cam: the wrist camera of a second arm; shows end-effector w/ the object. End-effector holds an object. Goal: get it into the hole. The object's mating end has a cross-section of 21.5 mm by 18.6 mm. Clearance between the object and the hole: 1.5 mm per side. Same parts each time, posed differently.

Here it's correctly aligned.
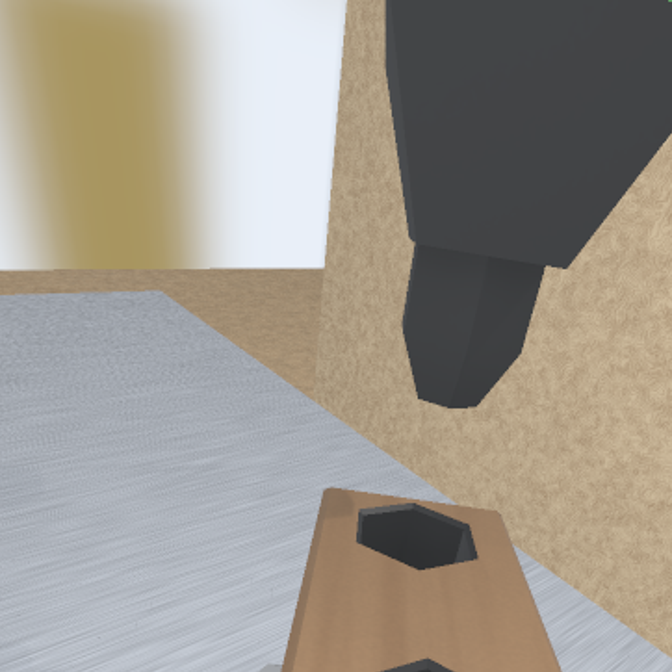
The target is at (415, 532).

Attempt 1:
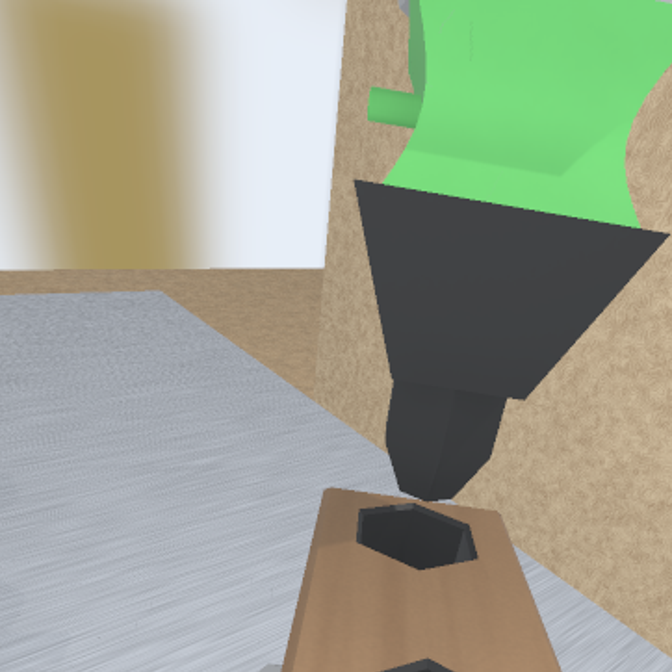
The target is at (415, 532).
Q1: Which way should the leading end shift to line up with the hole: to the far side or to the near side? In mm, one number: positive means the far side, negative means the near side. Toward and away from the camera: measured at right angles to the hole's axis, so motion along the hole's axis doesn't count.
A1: -0.5
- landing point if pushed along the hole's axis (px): (416, 531)

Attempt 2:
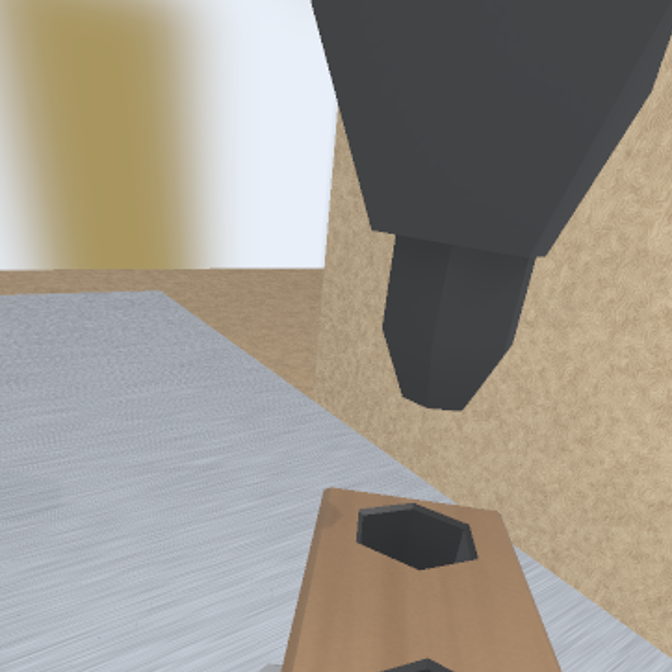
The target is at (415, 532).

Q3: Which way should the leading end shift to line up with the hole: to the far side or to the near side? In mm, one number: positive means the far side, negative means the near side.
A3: 5.0
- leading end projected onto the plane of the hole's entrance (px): (405, 543)

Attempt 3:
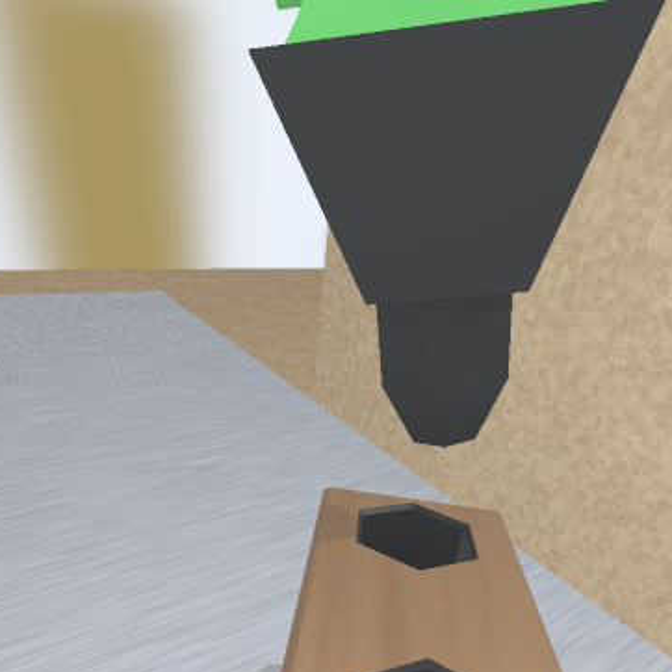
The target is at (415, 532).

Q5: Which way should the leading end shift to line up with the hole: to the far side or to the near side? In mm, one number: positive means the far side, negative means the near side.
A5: 6.6
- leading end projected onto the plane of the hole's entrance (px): (417, 550)

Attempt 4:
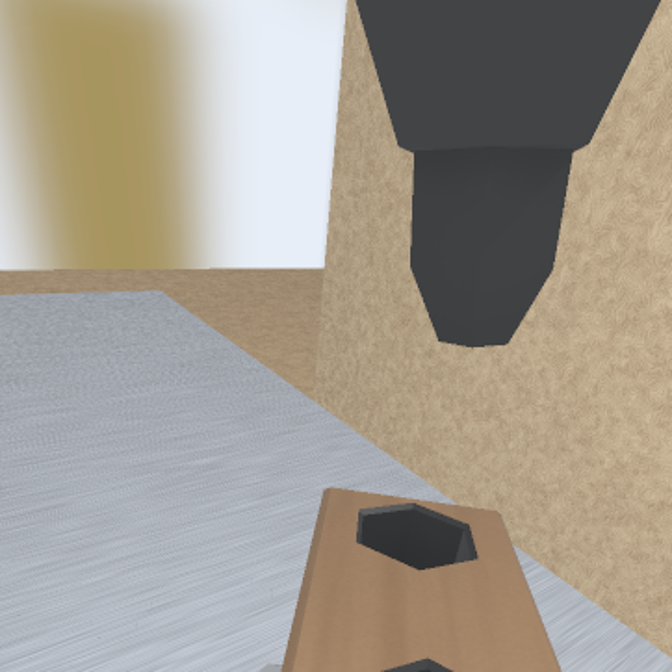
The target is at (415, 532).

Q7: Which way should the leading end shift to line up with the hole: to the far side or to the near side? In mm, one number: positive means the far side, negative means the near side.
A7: 7.3
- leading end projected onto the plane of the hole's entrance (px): (423, 553)

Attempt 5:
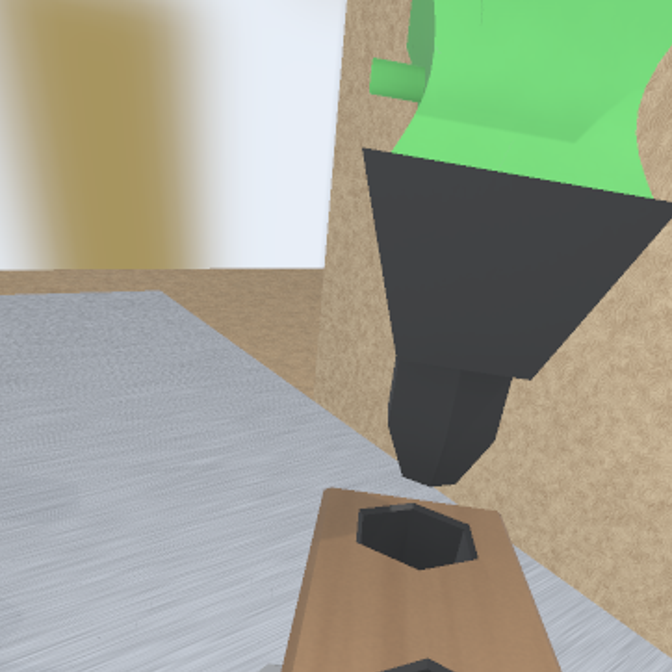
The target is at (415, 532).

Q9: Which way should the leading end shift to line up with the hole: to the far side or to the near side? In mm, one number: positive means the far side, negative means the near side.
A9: -0.8
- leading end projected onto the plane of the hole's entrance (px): (415, 530)

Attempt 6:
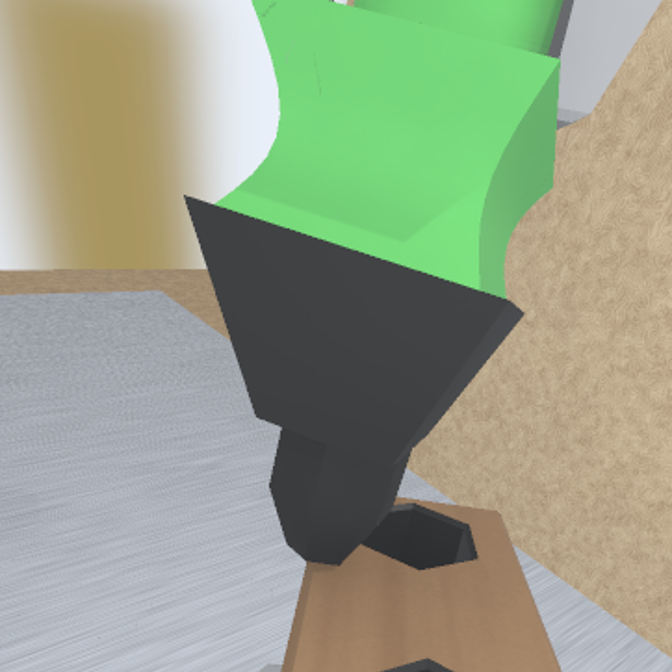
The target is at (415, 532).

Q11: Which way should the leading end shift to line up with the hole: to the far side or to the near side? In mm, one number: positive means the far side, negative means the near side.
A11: 14.4
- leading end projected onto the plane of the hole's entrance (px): (318, 556)

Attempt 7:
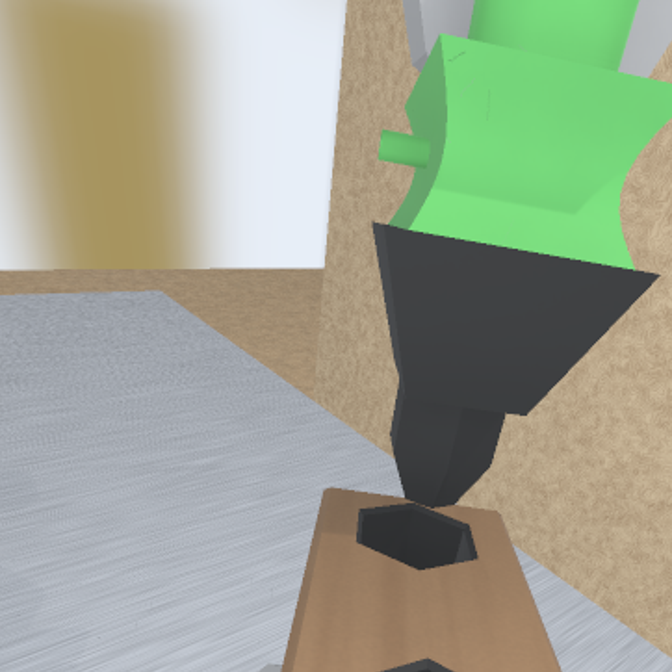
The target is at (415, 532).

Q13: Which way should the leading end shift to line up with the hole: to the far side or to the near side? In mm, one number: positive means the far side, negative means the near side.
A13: -6.3
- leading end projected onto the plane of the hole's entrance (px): (422, 519)
